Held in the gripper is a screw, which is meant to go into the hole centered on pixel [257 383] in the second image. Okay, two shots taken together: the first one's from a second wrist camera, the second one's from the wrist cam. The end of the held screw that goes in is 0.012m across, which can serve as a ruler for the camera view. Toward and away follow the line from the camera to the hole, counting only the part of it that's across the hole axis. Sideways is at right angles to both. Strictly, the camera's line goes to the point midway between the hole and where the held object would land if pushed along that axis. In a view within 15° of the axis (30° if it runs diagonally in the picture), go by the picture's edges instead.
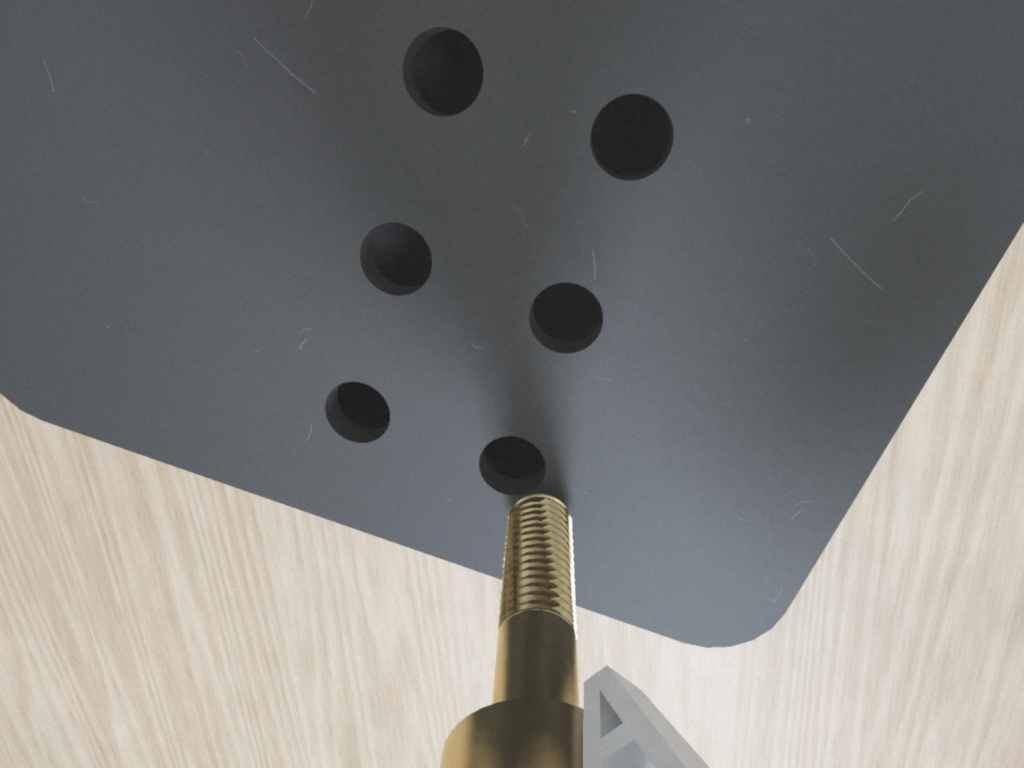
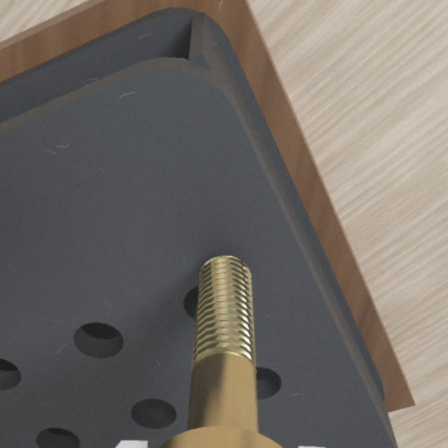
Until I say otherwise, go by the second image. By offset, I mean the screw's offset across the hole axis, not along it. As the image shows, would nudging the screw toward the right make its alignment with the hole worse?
No

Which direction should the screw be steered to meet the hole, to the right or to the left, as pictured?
It should be steered to the right.

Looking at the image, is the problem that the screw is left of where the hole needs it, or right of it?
It's left of it.

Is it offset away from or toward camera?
Toward

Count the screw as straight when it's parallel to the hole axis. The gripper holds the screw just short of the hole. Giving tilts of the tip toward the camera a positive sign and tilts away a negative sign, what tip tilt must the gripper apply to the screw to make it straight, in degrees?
+5°

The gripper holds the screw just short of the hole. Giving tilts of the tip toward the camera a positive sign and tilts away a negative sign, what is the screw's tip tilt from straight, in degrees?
-5°

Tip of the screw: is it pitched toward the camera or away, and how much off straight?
Away, 5°
